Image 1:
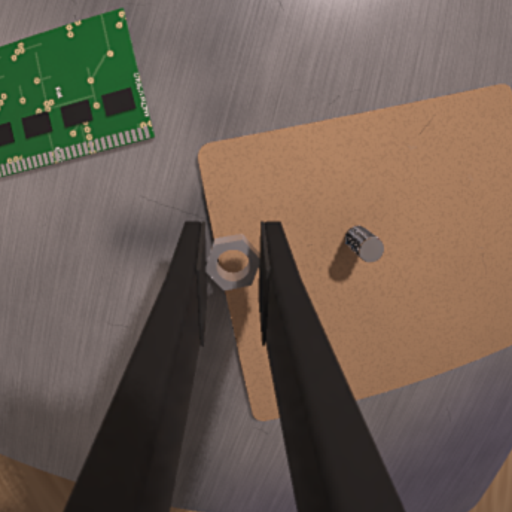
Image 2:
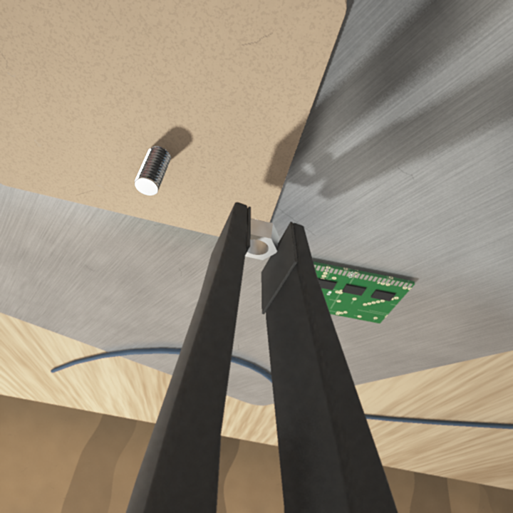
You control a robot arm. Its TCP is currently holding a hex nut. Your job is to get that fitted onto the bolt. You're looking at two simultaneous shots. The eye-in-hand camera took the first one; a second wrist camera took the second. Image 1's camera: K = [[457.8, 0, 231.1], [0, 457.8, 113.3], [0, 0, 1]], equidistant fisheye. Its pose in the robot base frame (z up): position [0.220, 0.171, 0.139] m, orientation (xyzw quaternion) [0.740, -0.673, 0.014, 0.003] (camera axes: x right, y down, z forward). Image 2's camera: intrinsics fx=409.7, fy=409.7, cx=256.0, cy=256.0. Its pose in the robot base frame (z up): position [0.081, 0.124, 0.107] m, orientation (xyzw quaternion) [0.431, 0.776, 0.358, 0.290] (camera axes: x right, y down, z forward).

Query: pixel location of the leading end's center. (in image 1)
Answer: (232, 257)
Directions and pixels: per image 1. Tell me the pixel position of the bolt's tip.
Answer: (372, 250)
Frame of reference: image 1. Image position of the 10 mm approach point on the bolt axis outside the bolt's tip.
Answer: (383, 260)
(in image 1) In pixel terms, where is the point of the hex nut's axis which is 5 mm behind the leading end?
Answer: (233, 263)
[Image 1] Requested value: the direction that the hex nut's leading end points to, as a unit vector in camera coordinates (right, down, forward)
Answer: [0.00, 0.02, 1.00]
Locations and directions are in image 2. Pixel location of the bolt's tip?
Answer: (146, 187)
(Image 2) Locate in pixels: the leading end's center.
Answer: (258, 231)
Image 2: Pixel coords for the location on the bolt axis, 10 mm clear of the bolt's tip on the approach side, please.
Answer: (136, 210)
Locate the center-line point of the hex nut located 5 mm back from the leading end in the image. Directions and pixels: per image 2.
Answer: (256, 243)
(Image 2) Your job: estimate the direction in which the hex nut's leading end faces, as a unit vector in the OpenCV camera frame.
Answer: [0.12, -0.81, 0.57]
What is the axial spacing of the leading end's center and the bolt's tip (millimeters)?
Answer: 1.2 mm
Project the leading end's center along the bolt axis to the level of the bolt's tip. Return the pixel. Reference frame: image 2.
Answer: (258, 228)
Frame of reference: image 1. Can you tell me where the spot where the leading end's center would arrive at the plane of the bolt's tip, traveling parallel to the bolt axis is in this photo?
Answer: (232, 256)
